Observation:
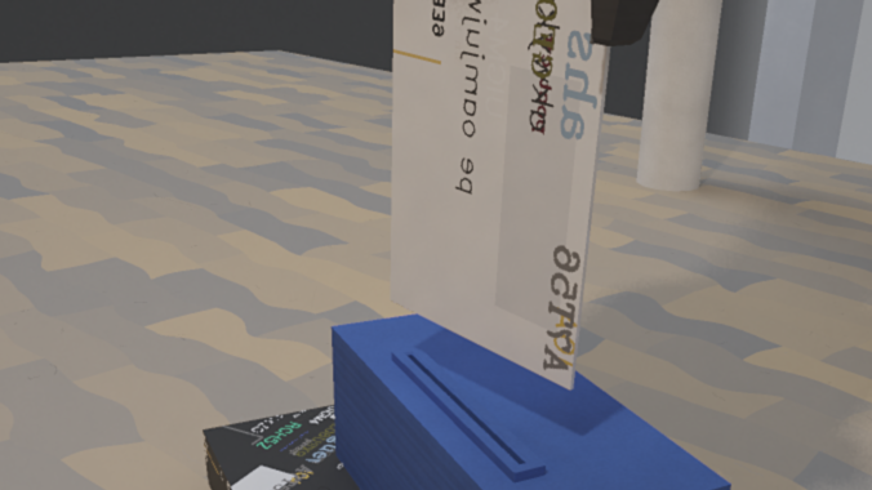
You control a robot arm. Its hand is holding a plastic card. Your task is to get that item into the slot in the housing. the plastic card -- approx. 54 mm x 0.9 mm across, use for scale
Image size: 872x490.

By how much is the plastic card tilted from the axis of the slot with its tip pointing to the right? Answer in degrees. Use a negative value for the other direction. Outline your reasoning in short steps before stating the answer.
Tip at (474, 341)
50 mm back along its center line: (487, 97)
If it were straight, that would be at (481, 95)
The difference has a component of 6.3 px to the right
At about 5.4 px/mm, that's 6.3 / 5.4 = 1.2 mm
Its top leans asin(1.2 / 50) = 1° that way, so its tip points to the left
Answer: -1

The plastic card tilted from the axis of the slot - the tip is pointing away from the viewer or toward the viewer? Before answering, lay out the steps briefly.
Tip at (474, 341)
50 mm back along its center line: (487, 97)
If it were straight, that would be at (481, 95)
The difference has a component of 1.7 px toward the viewer
At about 0.82 px/mm, that's 1.7 / 0.82 = 2.1 mm
Its top leans asin(2.1 / 50) = 2° that way, so its tip points away from the viewer
Answer: away

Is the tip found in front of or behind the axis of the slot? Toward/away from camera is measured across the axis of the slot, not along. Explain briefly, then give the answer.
Tip at (474, 341), slot at (460, 401)
Gap along the axis ≈ 12.1 mm
Pushed straight in, it lands at (472, 393)
Its miss has a component of 8.2 px away from the viewer
Scale that way ≈ 2.12 px/mm
Offset = 8.2 / 2.12 = 3.9 mm
Answer: behind

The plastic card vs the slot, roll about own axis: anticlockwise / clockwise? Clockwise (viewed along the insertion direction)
anticlockwise

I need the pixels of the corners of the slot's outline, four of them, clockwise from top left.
(408, 354), (413, 354), (524, 458), (517, 460)

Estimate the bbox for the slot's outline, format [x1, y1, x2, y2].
[408, 354, 524, 460]

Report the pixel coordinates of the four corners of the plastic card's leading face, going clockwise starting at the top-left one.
(394, 302), (397, 301), (567, 386), (564, 388)

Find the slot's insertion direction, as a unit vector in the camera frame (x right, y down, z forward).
[-0.06, 0.92, 0.40]

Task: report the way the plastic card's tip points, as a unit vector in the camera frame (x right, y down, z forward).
[-0.08, 0.90, 0.43]

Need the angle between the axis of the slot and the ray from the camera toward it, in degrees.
63
